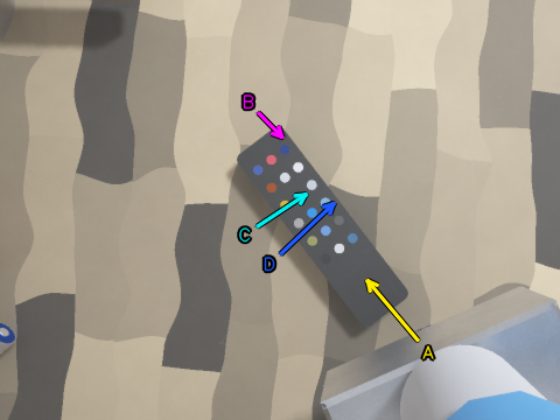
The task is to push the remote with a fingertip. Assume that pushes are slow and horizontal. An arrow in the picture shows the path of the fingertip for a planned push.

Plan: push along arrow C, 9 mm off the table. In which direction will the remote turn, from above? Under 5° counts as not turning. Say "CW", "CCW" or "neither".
CW
